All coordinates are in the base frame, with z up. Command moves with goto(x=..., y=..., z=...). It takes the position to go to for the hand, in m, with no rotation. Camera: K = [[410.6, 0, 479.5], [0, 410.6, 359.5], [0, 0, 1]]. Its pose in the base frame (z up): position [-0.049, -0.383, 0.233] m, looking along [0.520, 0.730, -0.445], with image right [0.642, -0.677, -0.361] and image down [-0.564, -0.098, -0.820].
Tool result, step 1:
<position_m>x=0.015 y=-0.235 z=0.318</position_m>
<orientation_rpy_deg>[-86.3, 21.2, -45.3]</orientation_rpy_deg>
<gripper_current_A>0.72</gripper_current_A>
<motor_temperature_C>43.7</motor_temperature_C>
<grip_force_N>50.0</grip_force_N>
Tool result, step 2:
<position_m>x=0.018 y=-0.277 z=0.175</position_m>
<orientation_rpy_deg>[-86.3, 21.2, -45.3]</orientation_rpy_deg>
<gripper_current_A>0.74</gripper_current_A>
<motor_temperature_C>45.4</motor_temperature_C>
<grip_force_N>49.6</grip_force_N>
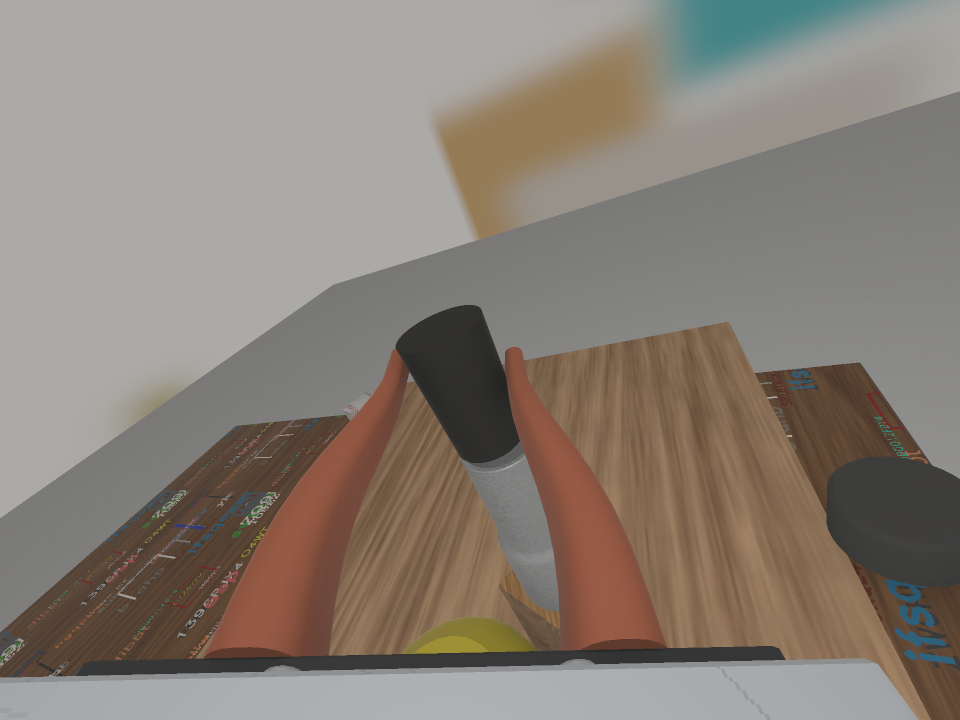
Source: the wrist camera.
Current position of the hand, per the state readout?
x=0.018 y=-0.277 z=0.175
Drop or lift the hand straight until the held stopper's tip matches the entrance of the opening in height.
goto(x=0.018, y=-0.277, z=0.167)
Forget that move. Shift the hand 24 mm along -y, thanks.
goto(x=0.018, y=-0.301, z=0.175)
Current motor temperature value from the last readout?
45.4 C
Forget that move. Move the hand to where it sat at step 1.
goto(x=0.015, y=-0.235, z=0.318)
